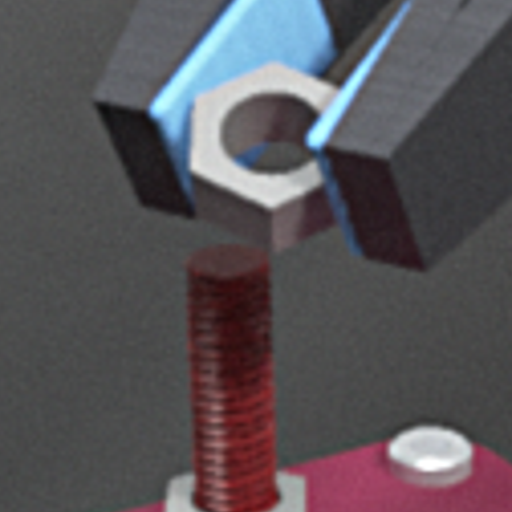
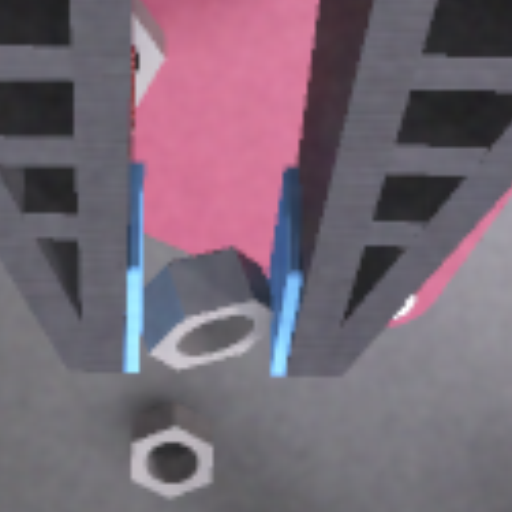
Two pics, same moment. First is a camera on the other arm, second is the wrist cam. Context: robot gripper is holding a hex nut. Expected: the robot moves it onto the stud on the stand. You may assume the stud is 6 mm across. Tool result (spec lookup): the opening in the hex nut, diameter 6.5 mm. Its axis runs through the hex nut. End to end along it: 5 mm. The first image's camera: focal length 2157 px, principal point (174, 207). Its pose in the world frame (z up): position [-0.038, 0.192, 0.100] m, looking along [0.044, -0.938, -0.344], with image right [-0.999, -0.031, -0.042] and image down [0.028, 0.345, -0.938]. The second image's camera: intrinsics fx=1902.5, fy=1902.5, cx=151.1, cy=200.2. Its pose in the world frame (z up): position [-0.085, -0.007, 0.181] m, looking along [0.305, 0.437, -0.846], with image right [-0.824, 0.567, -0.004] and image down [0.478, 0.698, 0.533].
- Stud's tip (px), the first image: (227, 258)
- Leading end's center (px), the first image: (275, 183)
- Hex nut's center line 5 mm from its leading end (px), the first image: (272, 133)
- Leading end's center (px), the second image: (195, 280)
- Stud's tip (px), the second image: (97, 163)
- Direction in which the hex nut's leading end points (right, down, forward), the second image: [-0.29, -0.84, 0.46]
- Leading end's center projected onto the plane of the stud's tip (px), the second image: (194, 222)
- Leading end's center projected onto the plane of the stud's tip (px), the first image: (279, 311)

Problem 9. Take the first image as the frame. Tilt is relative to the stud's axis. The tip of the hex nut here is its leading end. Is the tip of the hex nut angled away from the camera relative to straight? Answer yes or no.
yes

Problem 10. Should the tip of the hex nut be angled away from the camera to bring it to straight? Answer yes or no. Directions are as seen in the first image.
no

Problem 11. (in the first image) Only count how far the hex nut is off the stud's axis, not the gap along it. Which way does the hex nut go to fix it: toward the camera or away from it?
Away from the camera, 9 mm.

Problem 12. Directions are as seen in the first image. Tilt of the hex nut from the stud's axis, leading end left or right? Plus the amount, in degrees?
Right, 1.4°

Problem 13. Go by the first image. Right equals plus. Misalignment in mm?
3 mm

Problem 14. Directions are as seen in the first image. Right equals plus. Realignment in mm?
-3 mm
